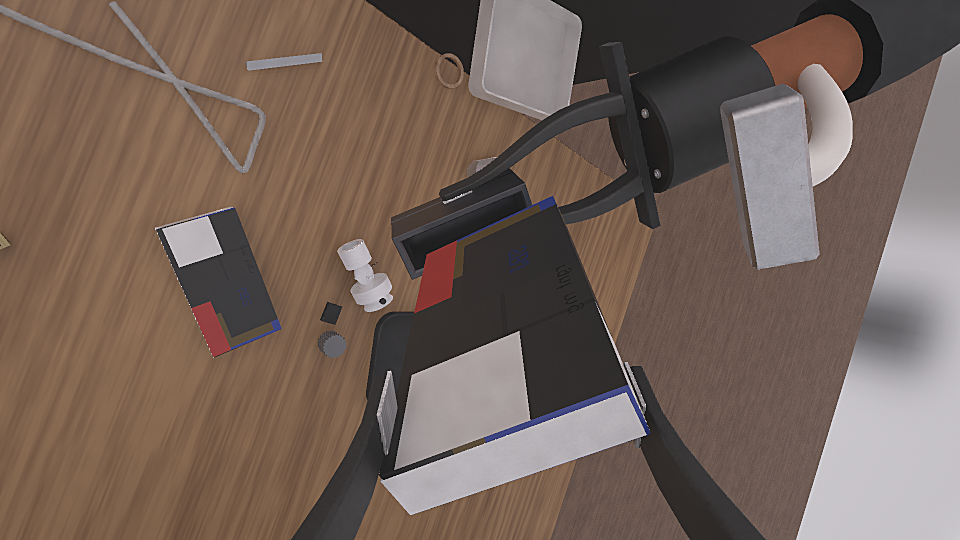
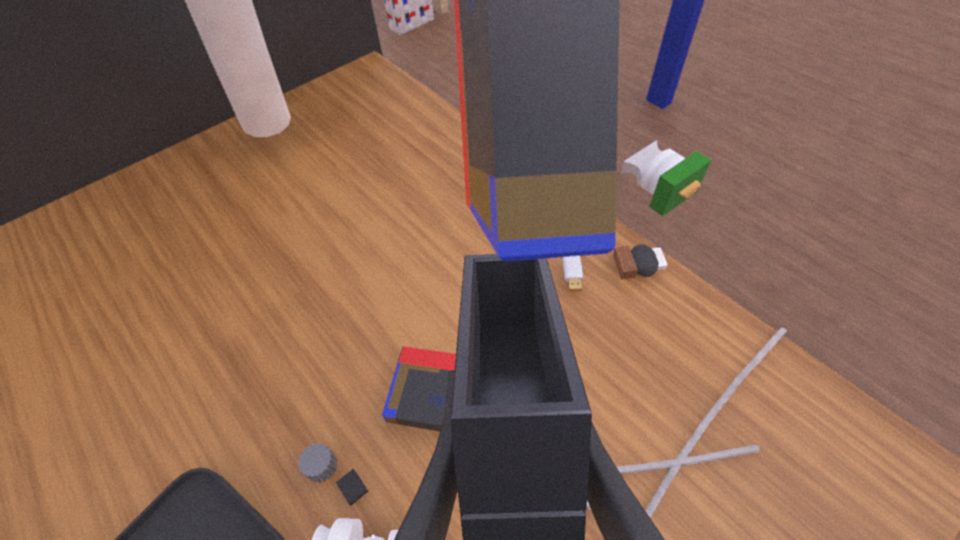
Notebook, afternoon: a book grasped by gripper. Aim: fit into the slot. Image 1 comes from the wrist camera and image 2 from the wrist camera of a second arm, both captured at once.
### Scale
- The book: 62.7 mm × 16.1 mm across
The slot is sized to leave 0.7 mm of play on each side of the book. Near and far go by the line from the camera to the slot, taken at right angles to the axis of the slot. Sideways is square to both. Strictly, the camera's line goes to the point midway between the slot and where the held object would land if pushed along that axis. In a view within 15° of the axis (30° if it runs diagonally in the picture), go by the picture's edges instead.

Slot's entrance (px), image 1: (467, 232)
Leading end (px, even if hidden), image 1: (495, 239)
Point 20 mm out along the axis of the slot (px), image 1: (473, 247)
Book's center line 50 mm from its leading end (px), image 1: (499, 296)
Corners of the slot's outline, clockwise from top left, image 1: (401, 242), (520, 192), (531, 223), (415, 271)
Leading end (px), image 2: (517, 223)
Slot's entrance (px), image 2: (510, 311)
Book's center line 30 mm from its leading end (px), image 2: (512, 60)
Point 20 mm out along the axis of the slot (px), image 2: (507, 233)
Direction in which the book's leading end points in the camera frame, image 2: [0.05, 0.96, 0.26]
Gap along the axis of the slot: 26 mm
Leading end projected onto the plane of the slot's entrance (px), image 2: (520, 334)
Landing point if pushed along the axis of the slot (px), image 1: (485, 221)

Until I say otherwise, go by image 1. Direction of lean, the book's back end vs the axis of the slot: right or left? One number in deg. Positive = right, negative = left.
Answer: -10

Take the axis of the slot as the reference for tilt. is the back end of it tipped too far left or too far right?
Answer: left

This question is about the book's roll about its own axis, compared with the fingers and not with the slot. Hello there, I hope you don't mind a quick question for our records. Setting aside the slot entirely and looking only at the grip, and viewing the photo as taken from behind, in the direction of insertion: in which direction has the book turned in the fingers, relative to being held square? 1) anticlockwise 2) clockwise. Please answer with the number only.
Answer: 1

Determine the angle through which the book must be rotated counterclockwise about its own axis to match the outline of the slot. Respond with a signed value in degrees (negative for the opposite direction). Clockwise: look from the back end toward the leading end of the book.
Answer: -7

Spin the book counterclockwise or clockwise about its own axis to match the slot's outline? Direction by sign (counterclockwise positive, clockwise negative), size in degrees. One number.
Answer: -7

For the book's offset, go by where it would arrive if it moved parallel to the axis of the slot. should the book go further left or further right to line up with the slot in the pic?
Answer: further left

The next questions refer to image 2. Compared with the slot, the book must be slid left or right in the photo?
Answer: Left

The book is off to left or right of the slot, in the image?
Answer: Right

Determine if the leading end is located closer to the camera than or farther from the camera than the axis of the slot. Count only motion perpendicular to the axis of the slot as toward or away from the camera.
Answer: Closer
